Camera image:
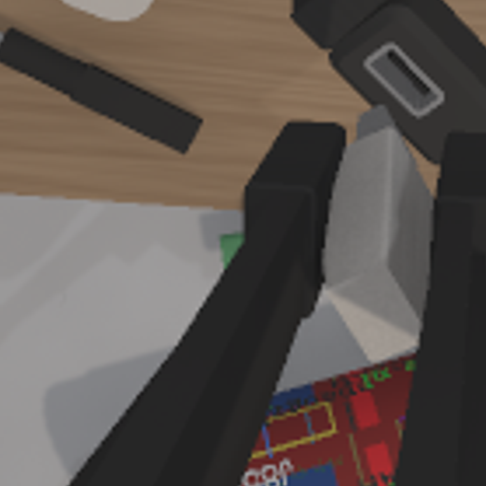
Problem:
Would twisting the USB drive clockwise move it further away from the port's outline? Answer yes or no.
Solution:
Yes
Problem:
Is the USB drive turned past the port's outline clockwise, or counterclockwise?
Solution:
clockwise
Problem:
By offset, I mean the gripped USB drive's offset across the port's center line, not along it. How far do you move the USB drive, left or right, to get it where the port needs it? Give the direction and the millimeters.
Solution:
1.3 mm right
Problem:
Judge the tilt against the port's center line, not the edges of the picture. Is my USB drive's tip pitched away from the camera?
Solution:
Yes.
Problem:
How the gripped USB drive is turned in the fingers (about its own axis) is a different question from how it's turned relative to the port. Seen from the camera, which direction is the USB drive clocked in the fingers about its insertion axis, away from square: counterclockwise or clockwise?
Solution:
counterclockwise
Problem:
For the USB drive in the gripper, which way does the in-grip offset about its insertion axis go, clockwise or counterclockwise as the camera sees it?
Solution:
counterclockwise
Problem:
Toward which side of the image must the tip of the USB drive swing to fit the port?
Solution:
Right
